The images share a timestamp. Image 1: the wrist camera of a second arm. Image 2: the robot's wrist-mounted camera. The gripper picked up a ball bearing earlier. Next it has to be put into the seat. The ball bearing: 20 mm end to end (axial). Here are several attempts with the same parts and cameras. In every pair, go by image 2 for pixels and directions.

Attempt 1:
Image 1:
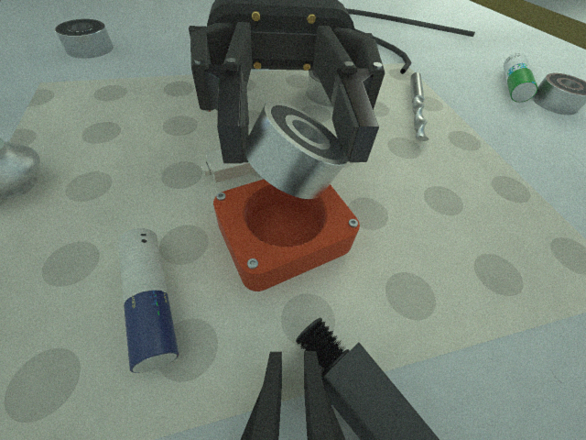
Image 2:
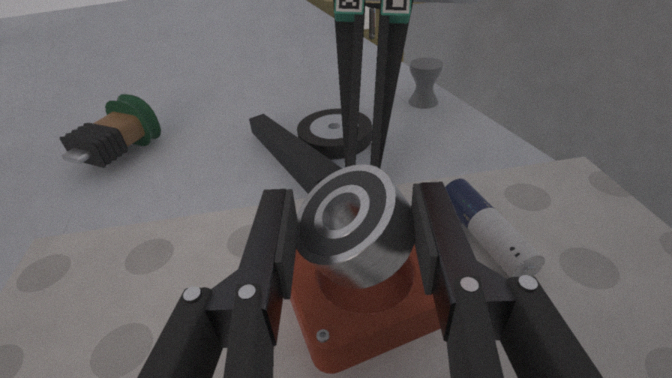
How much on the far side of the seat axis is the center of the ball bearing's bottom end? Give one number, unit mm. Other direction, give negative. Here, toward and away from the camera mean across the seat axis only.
-5.6

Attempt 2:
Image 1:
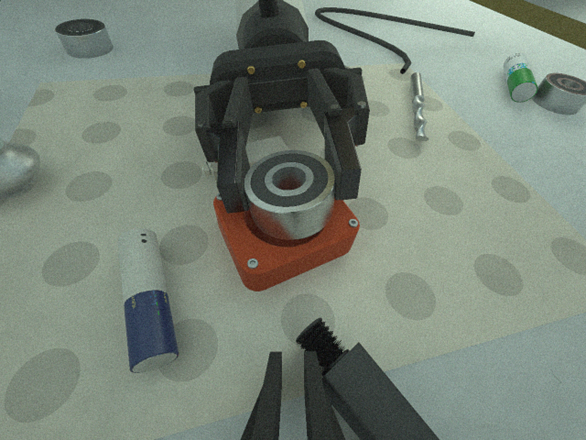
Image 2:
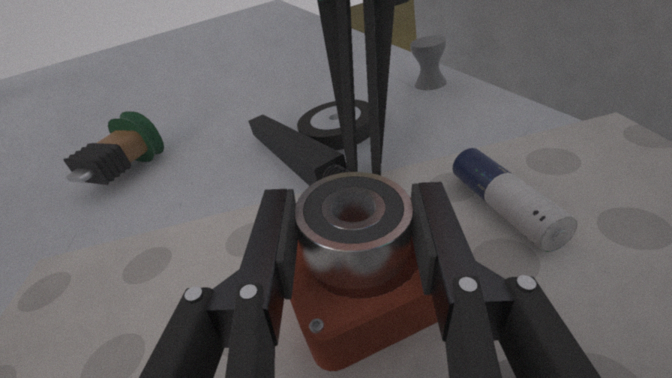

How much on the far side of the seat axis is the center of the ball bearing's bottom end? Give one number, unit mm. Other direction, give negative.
0.8

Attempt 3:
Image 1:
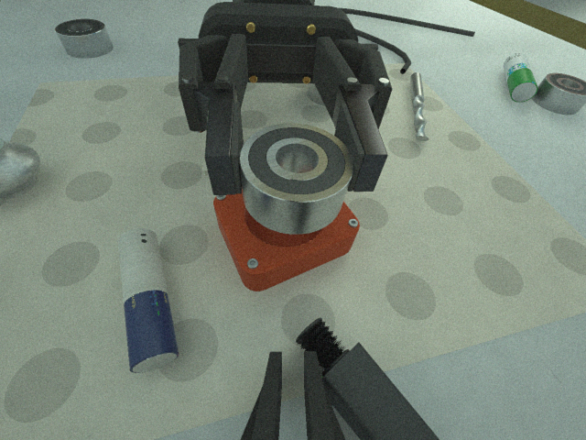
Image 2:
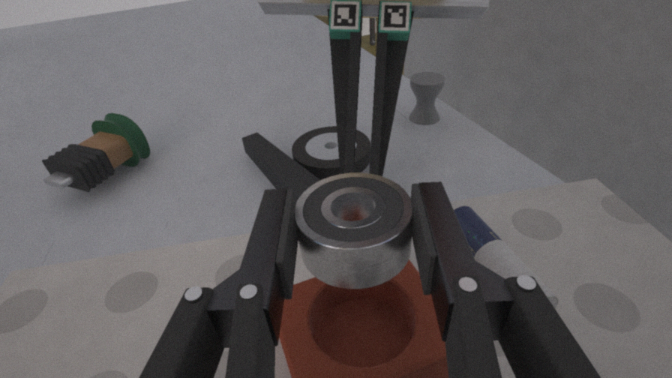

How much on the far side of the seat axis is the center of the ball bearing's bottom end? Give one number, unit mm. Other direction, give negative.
12.7
